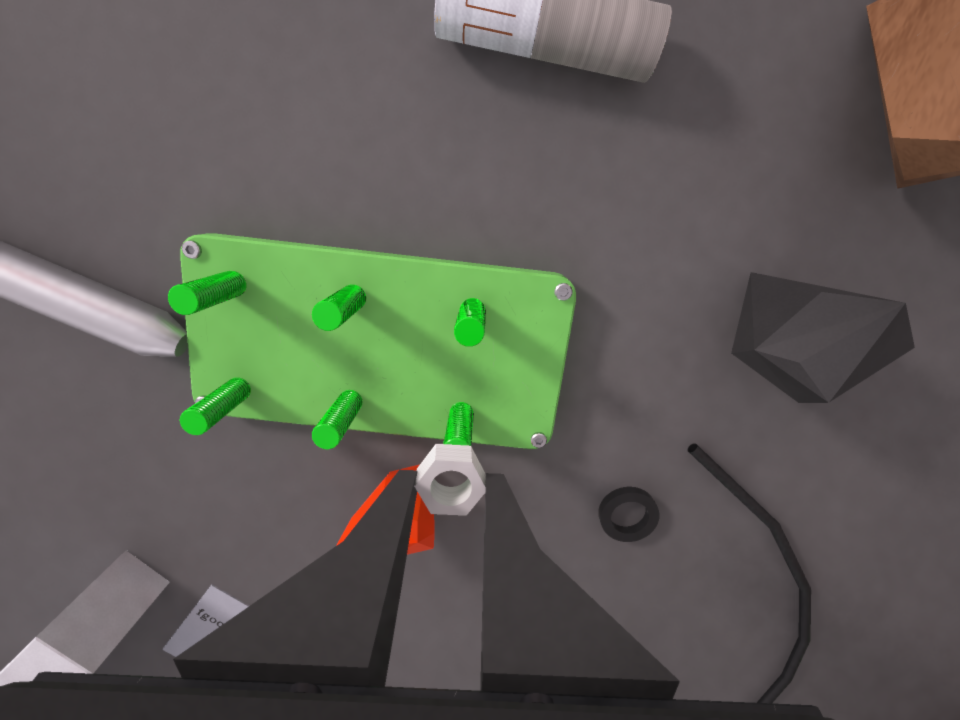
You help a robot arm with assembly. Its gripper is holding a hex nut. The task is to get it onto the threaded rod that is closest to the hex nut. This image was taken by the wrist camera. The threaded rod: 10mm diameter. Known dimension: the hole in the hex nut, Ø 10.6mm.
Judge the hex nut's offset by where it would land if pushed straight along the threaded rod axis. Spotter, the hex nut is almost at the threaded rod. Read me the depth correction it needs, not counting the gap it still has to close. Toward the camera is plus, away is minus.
-12.1 mm

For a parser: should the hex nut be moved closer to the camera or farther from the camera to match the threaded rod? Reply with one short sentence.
It should be moved farther from the camera.

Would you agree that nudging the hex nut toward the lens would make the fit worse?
Yes

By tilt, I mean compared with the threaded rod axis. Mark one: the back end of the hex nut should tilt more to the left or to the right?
left
